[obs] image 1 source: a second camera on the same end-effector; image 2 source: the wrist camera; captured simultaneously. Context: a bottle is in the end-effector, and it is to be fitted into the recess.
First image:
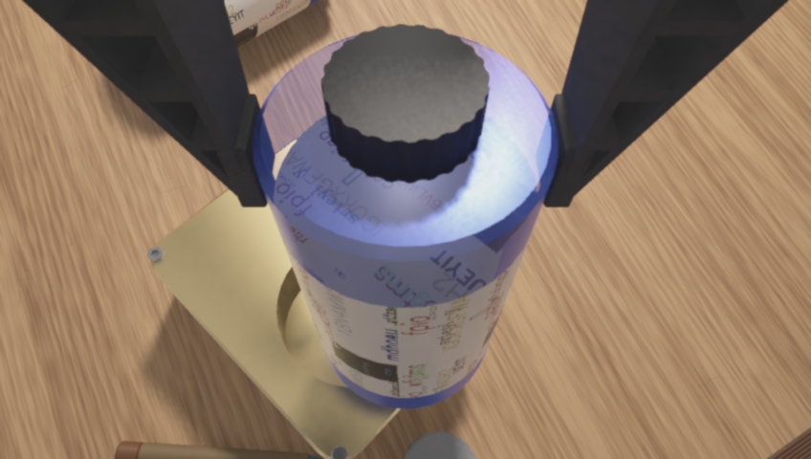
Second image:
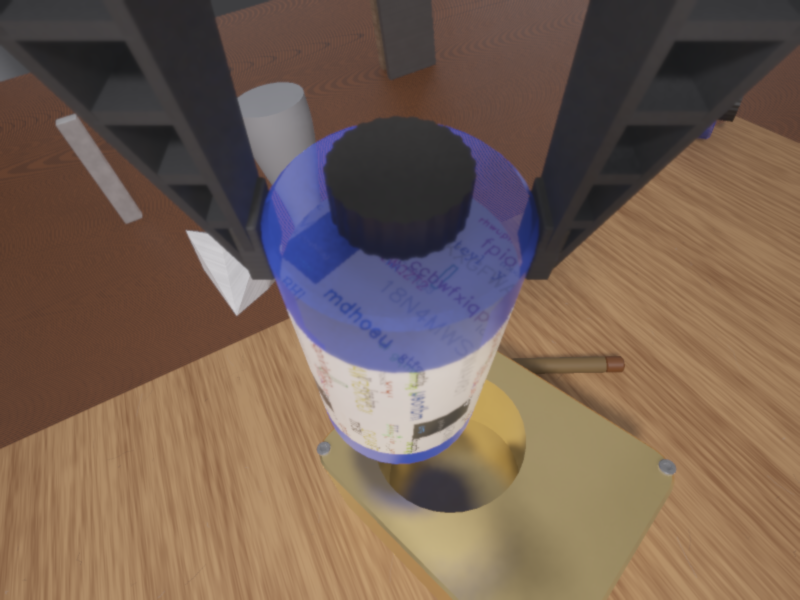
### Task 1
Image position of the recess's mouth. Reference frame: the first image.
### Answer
[355, 307]
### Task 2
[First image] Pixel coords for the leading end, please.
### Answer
[405, 325]
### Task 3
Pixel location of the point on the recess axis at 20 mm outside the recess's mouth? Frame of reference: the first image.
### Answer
[357, 295]
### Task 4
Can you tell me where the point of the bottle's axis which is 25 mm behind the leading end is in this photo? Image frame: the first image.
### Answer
[405, 299]
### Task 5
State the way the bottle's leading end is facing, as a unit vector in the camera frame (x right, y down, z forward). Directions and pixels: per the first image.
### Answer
[0.00, 0.53, 0.85]
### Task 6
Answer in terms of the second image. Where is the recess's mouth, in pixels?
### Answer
[448, 434]
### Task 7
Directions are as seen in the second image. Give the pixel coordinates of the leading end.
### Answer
[399, 388]
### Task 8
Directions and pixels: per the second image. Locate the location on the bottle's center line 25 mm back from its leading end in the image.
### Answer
[399, 364]
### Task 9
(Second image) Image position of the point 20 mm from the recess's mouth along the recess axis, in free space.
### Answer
[445, 412]
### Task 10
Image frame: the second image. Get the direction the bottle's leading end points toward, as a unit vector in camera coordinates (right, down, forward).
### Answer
[0.00, 0.53, 0.85]
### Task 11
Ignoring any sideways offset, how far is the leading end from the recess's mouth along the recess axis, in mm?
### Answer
21.8 mm
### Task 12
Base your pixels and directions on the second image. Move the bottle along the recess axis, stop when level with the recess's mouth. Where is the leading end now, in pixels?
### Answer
[406, 412]
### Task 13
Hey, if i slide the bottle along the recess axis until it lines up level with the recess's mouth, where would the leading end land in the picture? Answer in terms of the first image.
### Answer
[398, 336]
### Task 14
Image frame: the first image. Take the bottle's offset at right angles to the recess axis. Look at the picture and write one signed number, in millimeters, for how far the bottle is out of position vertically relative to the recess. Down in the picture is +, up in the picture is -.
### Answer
+12.2 mm
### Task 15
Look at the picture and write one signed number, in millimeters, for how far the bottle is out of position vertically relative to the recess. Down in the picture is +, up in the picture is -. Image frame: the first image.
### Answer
+12.2 mm
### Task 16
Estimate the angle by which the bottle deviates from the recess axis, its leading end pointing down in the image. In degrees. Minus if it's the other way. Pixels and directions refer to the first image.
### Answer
9.7
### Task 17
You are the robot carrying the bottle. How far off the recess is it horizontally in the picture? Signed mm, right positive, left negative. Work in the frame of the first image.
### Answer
+19.0 mm
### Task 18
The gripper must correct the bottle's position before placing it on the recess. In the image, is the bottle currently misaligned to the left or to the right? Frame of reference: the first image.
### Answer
To the right
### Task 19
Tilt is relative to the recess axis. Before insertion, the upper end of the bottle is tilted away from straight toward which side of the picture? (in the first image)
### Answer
Left
